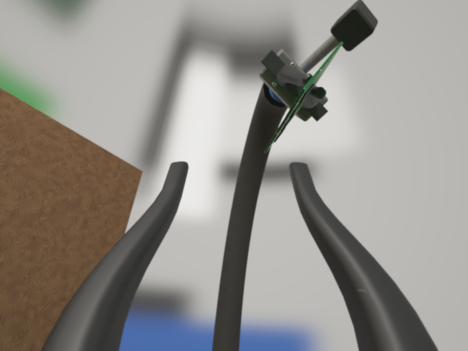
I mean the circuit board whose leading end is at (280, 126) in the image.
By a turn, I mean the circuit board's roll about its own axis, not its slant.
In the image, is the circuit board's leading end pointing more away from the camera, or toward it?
toward
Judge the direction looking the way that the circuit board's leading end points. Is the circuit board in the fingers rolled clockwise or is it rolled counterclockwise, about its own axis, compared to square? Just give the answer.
clockwise
